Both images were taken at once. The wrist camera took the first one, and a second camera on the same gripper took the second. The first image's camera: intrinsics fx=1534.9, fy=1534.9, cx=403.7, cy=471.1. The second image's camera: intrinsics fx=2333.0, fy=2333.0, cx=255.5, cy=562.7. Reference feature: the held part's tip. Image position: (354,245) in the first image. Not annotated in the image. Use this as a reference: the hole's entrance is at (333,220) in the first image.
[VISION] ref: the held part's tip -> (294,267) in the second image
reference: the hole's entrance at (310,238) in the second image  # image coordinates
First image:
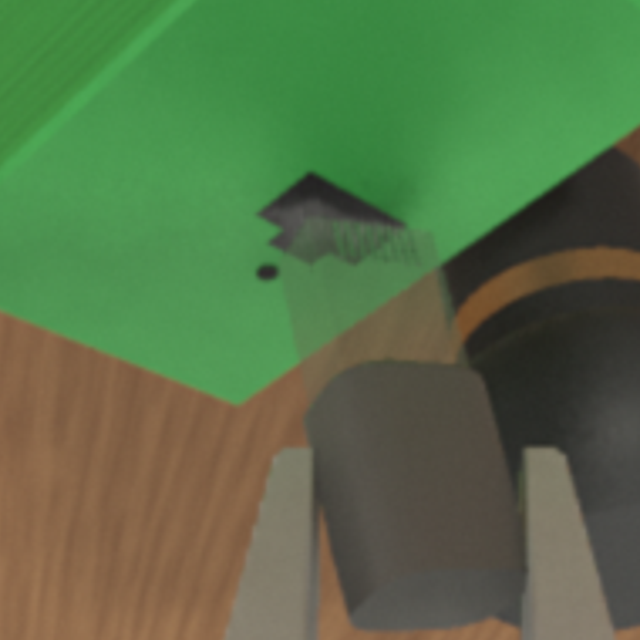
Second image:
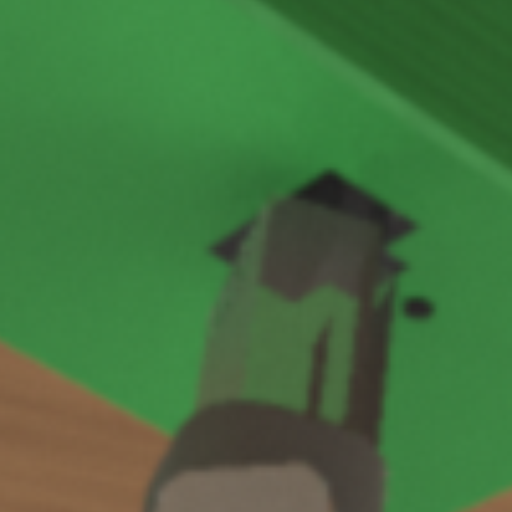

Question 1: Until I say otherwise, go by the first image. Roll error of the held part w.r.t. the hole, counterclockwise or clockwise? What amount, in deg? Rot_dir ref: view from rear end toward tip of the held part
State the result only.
counterclockwise, 20°
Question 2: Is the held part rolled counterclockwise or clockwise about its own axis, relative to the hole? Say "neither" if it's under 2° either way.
counterclockwise
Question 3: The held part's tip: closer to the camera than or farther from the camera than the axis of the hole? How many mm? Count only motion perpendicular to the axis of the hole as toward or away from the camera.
closer, 0.2 mm
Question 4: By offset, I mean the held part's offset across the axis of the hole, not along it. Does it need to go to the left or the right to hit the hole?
left
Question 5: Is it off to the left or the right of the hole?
right
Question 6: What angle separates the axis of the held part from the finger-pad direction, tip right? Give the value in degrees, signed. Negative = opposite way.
-13
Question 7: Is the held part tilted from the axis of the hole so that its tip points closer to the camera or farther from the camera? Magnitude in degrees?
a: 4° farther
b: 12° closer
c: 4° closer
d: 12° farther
c
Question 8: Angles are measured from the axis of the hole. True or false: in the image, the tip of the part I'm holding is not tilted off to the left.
False
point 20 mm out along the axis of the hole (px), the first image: (364,416)
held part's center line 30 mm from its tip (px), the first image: (433,566)
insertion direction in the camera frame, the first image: [-0.15, -0.86, 0.49]
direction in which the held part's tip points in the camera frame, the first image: [-0.21, -0.88, 0.43]
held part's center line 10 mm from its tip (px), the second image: (275,404)
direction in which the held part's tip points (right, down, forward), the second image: [0.11, -0.83, 0.55]
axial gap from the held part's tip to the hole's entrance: 3.2 mm
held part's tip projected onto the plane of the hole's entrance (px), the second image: (302,223)
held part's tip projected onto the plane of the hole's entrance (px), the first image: (349,216)
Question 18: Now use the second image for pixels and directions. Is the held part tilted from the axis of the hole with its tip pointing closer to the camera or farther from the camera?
farther
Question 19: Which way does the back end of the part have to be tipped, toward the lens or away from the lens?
Away from the lens
